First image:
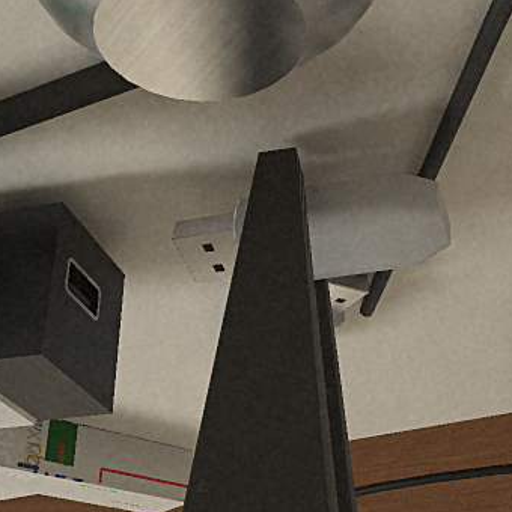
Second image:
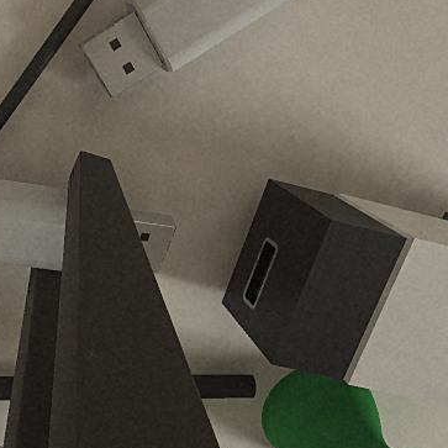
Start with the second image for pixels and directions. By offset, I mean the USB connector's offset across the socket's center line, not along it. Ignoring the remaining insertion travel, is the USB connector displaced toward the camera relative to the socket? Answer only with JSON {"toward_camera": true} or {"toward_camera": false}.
{"toward_camera": false}
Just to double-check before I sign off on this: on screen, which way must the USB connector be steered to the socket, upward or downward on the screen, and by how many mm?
Downward, 1.2 mm
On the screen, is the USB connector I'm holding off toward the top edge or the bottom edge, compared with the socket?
top
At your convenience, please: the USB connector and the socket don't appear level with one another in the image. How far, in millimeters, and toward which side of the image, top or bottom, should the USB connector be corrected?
Toward the bottom, 1.2 mm
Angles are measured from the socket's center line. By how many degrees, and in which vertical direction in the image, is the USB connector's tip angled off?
4.8° up
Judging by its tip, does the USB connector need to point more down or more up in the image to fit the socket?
down
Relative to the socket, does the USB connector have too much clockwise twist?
Yes.
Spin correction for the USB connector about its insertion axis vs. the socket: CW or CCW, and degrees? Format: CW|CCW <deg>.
CCW 15.9
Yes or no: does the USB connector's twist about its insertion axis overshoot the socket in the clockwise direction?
Yes
